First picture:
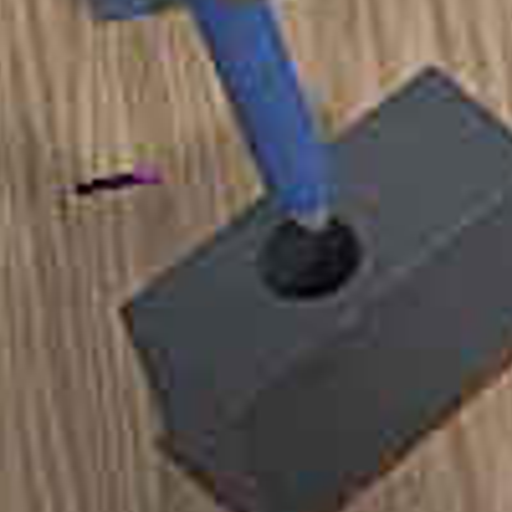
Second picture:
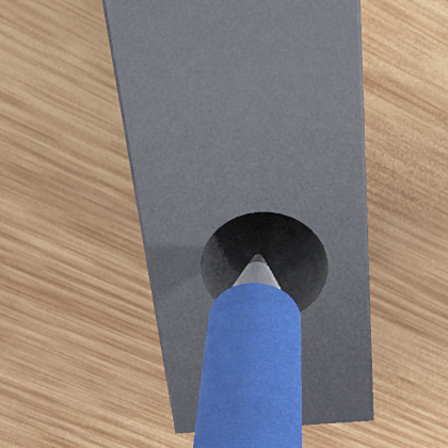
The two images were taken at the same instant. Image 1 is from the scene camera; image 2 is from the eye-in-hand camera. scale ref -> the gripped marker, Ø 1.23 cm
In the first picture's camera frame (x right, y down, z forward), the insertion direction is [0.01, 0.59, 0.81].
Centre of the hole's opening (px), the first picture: [308, 257]
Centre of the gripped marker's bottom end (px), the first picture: [319, 234]
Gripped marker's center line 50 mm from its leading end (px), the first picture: [258, 78]
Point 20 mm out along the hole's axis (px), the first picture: [290, 195]
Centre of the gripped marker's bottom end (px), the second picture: [258, 257]
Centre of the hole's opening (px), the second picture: [264, 268]
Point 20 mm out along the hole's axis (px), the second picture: [262, 344]
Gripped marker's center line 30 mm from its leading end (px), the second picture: [250, 393]
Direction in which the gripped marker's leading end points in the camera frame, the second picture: [-0.03, -0.57, 0.82]
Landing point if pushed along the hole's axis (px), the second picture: [258, 247]
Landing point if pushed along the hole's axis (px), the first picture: [321, 243]
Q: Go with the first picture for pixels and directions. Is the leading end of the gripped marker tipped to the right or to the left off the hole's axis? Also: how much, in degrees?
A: Right, 3°
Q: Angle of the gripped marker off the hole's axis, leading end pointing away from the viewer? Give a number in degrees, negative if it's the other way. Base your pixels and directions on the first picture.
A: 1
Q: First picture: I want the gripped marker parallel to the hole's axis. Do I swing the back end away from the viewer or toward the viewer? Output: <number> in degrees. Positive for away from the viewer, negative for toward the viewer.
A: 1
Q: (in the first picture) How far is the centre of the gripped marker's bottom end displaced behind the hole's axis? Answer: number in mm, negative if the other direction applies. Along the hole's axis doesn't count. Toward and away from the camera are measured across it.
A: 2.2
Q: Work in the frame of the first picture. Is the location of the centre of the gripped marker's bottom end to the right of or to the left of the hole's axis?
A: Right
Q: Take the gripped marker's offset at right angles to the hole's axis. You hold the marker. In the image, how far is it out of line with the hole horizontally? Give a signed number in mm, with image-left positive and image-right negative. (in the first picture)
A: -3.0 mm
